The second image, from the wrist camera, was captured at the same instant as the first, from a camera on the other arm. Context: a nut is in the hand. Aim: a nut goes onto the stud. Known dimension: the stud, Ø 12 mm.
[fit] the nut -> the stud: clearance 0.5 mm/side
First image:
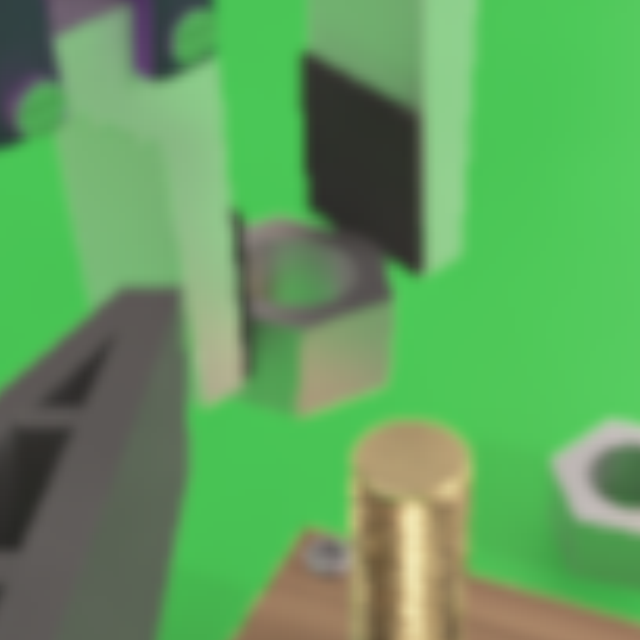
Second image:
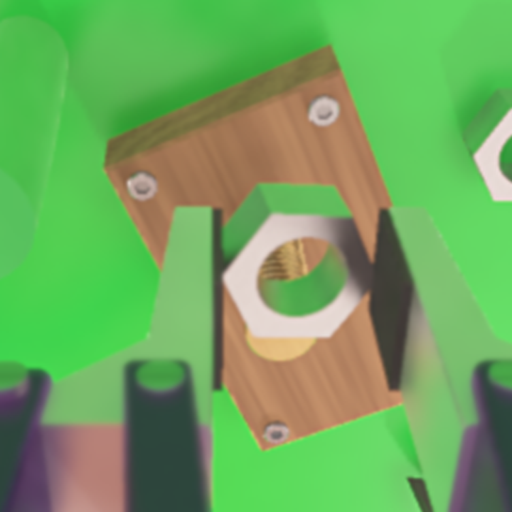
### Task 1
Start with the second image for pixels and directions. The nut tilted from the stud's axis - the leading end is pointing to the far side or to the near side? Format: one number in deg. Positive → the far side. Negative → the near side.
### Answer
0.7
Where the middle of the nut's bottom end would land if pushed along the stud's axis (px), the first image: [286, 373]
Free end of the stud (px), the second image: [281, 332]
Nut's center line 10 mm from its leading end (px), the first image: [291, 272]
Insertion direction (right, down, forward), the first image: [-0.02, 0.77, 0.64]
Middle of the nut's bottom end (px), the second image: [286, 243]
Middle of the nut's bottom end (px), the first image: [286, 358]
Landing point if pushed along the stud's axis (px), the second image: [284, 236]
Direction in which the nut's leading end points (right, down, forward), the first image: [-0.08, 0.83, 0.56]
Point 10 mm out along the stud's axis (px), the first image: [413, 375]
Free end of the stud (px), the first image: [411, 456]
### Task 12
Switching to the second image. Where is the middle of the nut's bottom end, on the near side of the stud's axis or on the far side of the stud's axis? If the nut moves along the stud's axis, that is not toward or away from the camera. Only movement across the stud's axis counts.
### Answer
Near side
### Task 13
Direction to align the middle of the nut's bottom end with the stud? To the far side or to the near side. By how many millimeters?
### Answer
17.4 mm to the far side
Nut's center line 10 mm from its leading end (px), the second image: [301, 277]
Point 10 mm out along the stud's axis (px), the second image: [287, 372]
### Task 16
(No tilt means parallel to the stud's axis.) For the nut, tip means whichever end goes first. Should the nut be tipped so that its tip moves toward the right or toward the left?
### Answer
Its tip should move toward the right.
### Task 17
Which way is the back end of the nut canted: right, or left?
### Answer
It's canted right.
